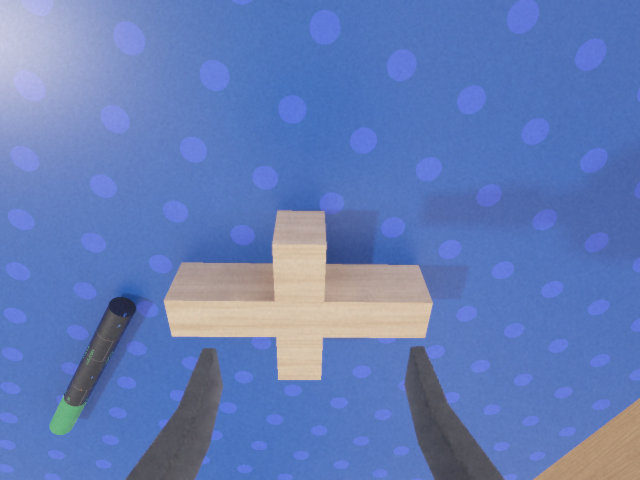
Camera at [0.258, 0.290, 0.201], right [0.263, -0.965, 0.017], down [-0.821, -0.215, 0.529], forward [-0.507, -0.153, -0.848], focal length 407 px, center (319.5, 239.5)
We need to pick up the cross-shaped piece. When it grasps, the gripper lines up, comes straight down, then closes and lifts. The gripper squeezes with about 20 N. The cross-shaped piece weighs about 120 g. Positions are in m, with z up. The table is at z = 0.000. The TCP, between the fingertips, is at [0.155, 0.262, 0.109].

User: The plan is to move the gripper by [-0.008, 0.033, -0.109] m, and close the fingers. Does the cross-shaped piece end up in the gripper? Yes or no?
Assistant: No
